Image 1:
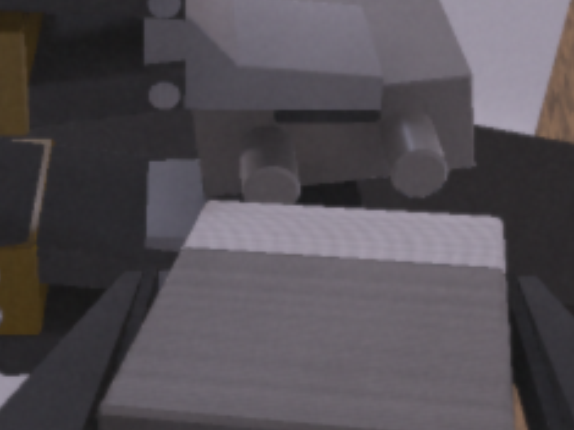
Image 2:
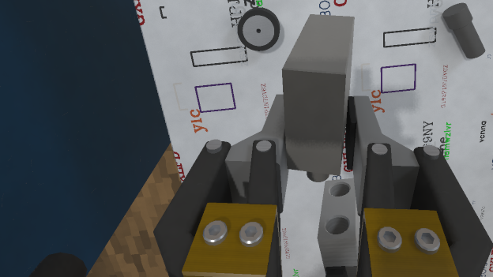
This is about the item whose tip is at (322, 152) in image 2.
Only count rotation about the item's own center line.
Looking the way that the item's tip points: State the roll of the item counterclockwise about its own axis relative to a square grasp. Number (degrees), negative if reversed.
-7
